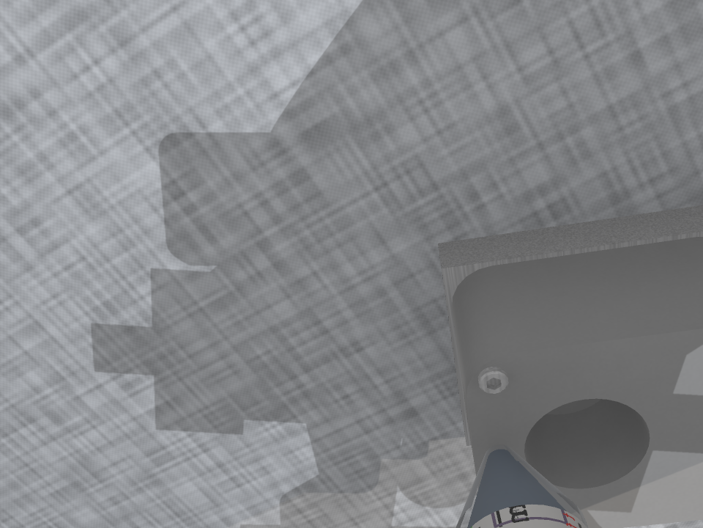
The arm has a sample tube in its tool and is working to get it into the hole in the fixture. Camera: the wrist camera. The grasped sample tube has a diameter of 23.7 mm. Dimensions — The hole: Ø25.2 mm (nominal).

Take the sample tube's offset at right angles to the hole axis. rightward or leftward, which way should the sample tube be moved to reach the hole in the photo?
rightward
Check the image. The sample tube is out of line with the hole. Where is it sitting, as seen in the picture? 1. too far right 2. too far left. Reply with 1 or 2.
2
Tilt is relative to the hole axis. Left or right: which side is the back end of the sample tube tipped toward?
Right
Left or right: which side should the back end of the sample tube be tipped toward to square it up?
Left
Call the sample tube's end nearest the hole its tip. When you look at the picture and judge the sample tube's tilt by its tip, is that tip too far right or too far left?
The tip is too far left.
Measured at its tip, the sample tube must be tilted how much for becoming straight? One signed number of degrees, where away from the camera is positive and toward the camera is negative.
-4°
